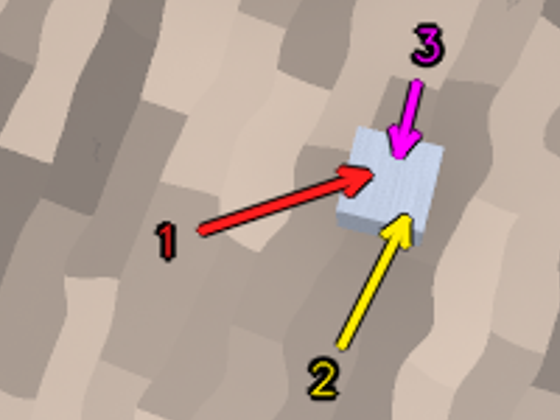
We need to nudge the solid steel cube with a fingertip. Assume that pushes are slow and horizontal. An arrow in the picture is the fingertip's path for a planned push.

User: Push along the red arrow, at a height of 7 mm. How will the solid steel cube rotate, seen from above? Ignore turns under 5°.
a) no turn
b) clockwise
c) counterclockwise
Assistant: b

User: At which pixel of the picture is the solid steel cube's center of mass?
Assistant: (389, 187)

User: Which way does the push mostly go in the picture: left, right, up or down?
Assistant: right
